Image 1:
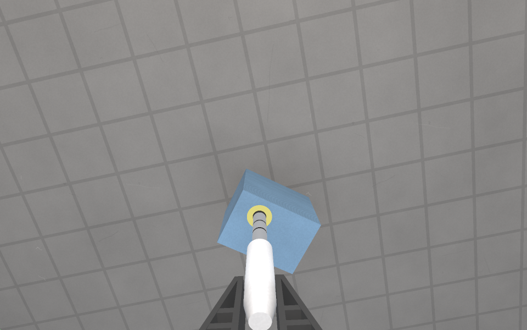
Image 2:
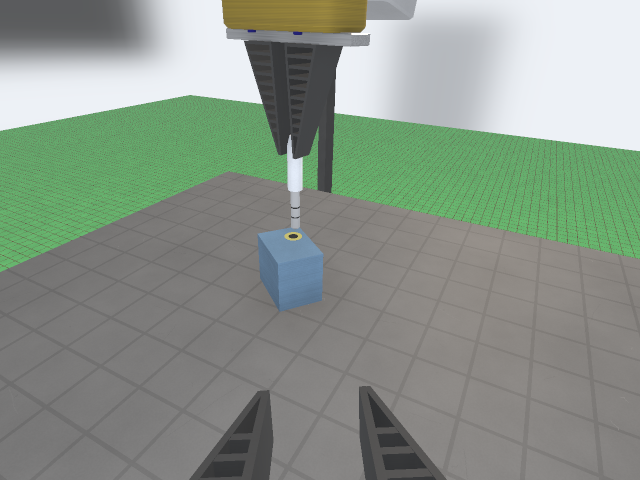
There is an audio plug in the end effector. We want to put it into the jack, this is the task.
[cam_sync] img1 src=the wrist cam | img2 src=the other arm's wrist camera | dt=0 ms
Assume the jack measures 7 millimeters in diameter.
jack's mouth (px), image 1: (259, 216)
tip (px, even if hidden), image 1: (259, 217)
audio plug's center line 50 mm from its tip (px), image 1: (259, 282)
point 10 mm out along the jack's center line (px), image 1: (259, 225)
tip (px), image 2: (295, 227)
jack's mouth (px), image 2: (293, 236)
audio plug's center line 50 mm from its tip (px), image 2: (294, 161)
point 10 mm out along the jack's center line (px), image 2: (293, 224)
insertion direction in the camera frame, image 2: [-0.02, 0.88, 0.48]
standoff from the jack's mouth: 6 mm
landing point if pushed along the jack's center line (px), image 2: (295, 235)
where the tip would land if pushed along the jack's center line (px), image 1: (259, 212)
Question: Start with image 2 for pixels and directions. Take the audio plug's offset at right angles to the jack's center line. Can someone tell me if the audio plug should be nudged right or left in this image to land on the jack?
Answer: It should be nudged left.
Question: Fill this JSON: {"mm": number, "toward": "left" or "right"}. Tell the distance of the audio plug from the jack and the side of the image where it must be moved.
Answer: {"mm": 2, "toward": "left"}
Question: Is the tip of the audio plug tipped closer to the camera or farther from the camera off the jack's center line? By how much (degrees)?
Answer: 0.0 degrees
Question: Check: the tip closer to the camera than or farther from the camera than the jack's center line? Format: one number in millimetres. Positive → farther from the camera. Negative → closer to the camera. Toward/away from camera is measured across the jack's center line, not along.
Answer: 2
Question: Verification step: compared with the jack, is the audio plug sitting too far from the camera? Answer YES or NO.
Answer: YES
